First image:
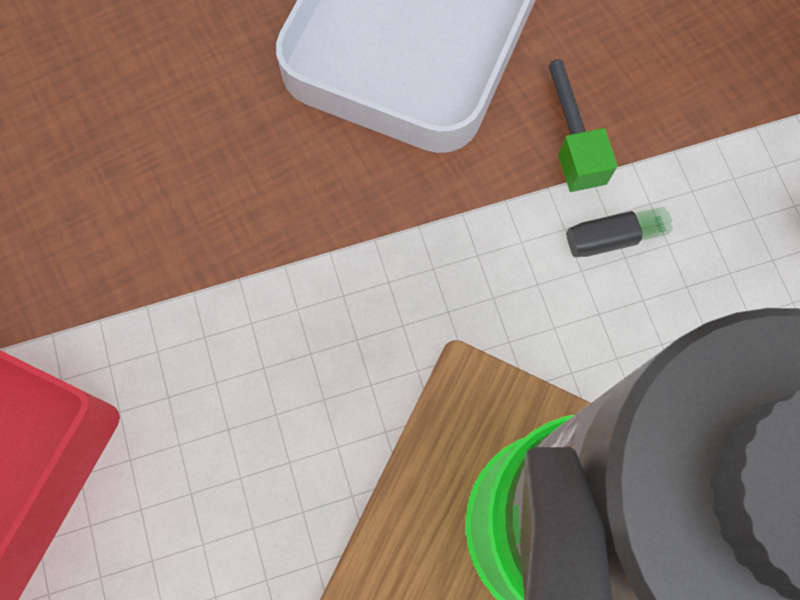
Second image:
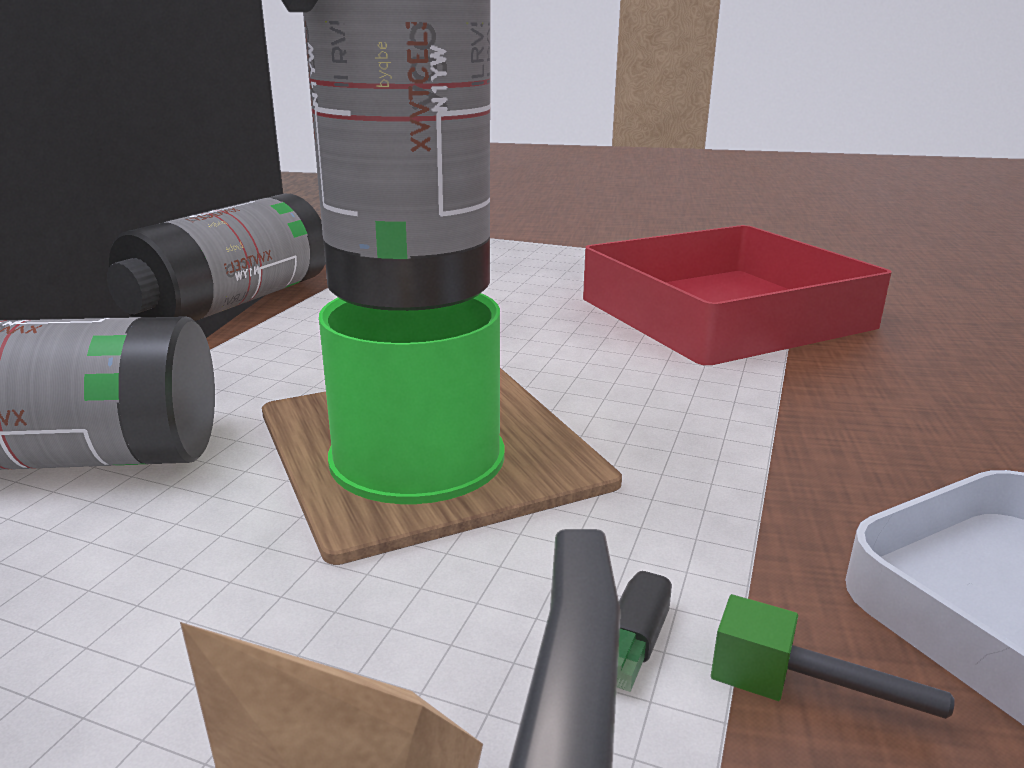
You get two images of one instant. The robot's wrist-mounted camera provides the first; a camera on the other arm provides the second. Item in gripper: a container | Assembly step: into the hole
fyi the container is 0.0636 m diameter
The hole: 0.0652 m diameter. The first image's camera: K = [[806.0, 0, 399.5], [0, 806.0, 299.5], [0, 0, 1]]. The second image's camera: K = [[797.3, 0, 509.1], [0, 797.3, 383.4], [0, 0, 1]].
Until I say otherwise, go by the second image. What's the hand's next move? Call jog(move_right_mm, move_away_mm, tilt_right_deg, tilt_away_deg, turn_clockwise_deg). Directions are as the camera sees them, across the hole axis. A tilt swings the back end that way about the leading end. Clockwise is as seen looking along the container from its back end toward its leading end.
jog(-0.3, -0.1, 0, 0, 0)
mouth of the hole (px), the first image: (598, 523)
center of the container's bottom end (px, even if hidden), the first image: (605, 522)
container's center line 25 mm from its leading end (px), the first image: (627, 519)
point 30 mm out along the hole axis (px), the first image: (623, 520)
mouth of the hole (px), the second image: (410, 310)
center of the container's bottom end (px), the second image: (409, 285)
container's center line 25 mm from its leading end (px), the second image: (407, 222)
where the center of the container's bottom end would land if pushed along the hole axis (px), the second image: (411, 310)
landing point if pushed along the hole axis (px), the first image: (597, 522)
